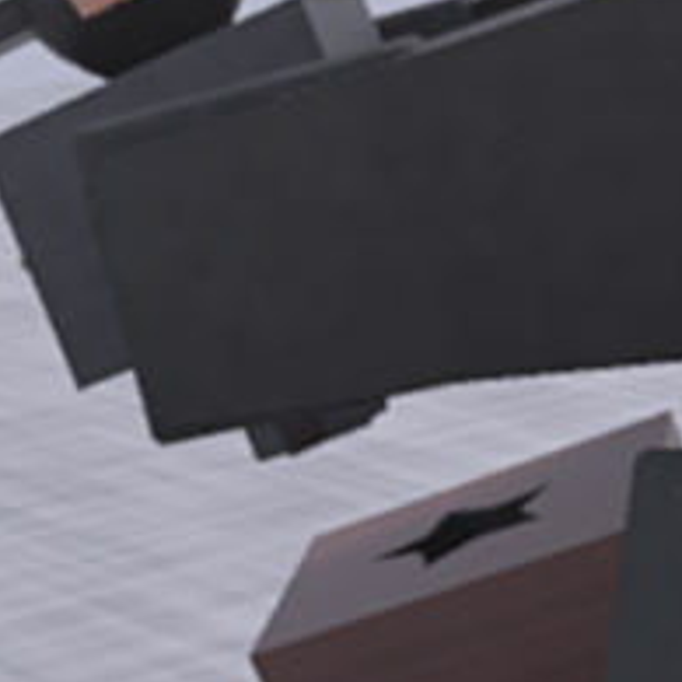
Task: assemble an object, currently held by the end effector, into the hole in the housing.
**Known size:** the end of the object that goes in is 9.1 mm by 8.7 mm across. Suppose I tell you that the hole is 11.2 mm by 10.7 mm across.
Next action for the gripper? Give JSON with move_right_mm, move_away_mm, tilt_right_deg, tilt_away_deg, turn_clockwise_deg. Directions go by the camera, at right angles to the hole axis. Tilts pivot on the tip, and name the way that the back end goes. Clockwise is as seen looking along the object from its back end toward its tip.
{"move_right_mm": 5.8, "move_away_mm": -0.7, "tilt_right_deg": -1, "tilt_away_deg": -5, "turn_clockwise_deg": 0}
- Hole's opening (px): [466, 528]
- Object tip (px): [326, 438]
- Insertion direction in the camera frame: [0.42, 0.89, 0.15]
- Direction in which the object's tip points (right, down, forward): [0.39, 0.92, 0.07]
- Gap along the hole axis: 9 mm
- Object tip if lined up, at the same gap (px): [413, 403]
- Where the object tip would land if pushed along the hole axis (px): [379, 561]
